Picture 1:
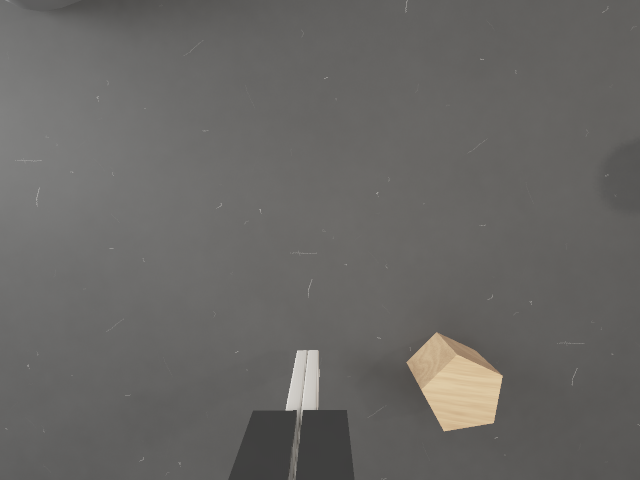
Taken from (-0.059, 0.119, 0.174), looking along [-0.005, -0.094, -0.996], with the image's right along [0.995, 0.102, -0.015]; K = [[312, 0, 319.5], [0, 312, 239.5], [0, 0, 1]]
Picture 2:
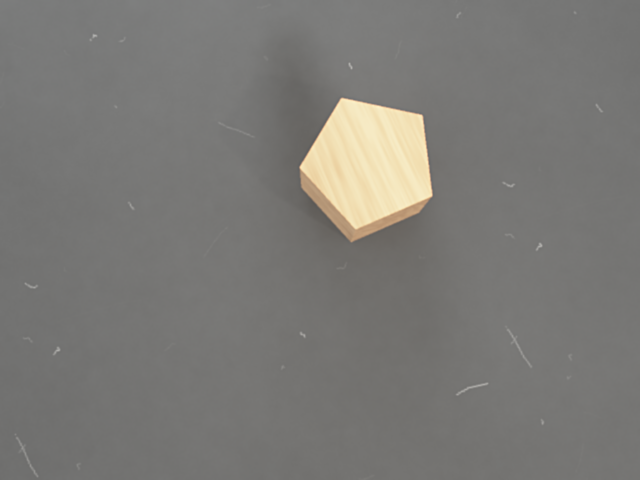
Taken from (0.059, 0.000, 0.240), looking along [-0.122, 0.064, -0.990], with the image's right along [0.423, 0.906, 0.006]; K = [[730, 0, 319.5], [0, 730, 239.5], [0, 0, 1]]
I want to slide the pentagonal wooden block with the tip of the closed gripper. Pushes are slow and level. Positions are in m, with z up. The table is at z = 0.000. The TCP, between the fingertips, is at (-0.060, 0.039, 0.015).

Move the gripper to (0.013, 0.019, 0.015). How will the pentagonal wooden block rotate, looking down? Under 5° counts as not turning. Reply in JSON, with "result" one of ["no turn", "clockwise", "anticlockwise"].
{"result": "anticlockwise"}

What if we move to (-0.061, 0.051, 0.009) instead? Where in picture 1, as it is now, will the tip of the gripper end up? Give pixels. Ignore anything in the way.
(308, 334)
